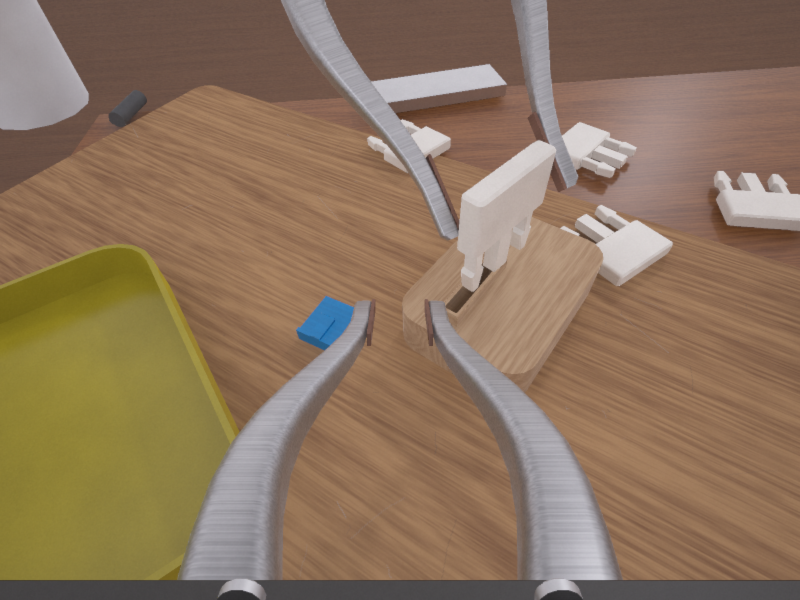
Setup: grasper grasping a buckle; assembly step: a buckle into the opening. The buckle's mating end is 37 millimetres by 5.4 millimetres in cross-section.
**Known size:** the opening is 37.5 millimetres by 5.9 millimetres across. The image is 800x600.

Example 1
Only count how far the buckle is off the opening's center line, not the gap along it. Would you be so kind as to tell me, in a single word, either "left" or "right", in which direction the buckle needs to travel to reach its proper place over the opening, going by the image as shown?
left
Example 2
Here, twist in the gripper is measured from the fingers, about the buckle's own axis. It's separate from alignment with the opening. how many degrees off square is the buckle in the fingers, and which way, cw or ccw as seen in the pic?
21.0° ccw
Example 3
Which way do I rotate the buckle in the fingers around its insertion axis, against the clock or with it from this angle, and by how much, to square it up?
With the clock, 21.0°
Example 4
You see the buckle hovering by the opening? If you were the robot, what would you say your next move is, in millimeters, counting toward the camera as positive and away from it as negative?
-5.1 mm
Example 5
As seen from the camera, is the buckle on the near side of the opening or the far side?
near
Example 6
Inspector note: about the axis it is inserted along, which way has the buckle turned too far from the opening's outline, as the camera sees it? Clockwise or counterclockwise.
clockwise
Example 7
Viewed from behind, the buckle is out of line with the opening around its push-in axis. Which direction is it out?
Clockwise
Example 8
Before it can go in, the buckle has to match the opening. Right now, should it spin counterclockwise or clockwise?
counterclockwise
